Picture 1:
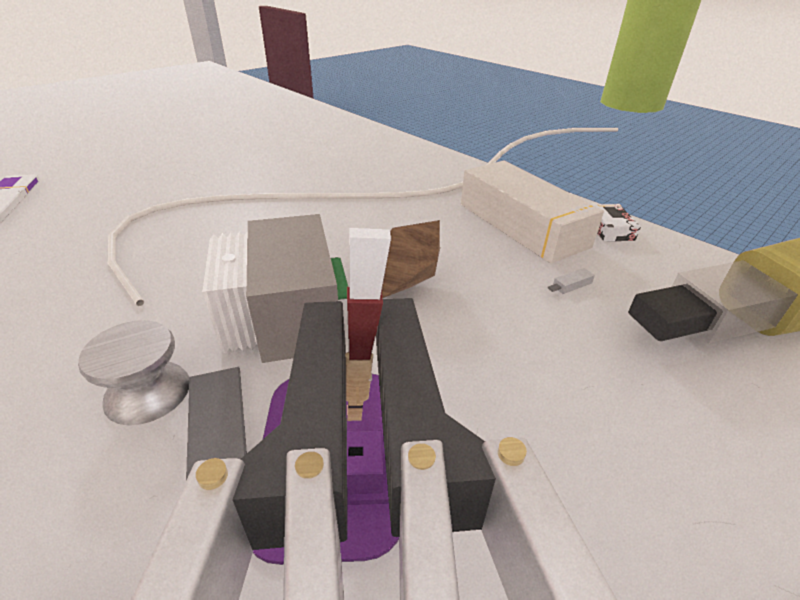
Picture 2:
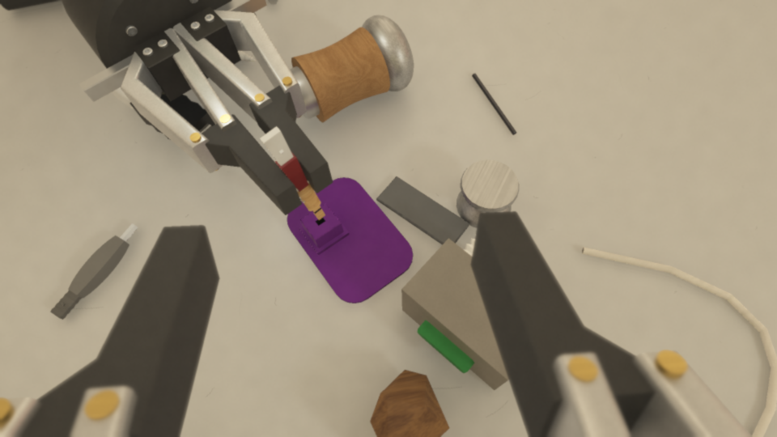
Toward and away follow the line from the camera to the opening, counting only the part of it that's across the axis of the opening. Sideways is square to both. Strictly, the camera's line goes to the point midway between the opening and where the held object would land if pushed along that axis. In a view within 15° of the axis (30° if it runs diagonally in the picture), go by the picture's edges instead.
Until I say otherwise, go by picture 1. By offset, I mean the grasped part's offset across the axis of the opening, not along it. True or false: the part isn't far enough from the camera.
False
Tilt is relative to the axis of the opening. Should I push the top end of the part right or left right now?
Left
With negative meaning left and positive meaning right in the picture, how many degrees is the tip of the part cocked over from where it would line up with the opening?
-5°
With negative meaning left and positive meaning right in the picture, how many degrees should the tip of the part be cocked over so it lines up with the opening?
5°
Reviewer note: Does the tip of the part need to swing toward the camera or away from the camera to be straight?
The tip needs to swing 6° toward the camera.
